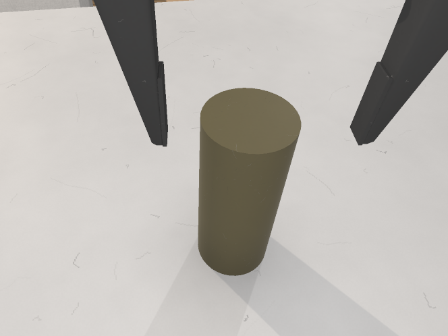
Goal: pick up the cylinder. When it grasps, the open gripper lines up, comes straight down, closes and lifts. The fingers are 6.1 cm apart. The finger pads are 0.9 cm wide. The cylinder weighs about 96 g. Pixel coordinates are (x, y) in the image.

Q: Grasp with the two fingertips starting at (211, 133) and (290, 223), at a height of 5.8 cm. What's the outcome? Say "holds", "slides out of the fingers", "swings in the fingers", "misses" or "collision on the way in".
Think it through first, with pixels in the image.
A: Way in: clear.
The fingers overlap it by 3.5 cm from their tips.
Width at the pads: 3.7 cm
Once gripped, the pads press on it head-on.
Weight: about 96 g
Center of mass: (239, 192), 0.3 cm horizontally from the middle of where it's gripped
The pads can hold that.
Answer: holds
